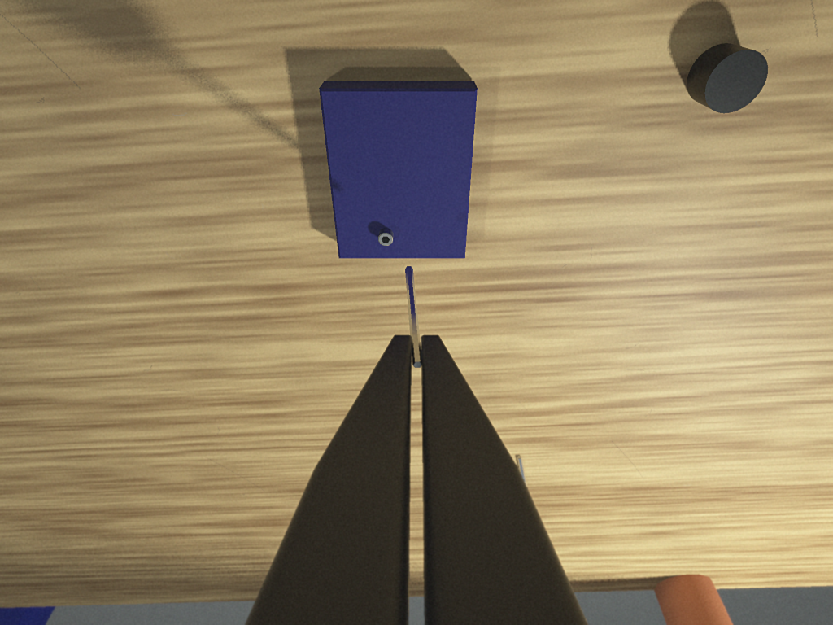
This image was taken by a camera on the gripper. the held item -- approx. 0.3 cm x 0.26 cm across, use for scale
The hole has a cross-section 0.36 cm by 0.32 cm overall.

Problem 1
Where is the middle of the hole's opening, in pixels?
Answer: [385, 239]
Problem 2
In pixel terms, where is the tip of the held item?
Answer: [408, 268]
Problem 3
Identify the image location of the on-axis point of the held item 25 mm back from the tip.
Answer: [412, 310]
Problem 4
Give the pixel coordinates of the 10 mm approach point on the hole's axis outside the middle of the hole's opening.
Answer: [384, 252]
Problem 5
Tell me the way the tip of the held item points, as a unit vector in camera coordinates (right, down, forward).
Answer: [-0.06, -0.64, 0.77]
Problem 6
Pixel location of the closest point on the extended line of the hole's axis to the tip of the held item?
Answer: [382, 268]
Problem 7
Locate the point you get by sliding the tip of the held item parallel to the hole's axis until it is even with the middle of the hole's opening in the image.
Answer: [409, 240]
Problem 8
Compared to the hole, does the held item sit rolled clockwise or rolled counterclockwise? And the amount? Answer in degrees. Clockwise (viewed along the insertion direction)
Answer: Hard to tell from this view: probably between 12 degrees clockwise and 25 degrees counterclockwise. A closer look or another angle would help.
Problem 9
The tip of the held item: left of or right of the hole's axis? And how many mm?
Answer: 10.0 mm right
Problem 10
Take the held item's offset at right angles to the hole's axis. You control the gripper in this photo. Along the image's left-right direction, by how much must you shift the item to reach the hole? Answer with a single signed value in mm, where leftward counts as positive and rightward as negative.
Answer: +10.0 mm
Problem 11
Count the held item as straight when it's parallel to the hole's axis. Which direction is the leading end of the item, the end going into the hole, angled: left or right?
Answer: left
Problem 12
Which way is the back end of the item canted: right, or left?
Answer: It's canted right.
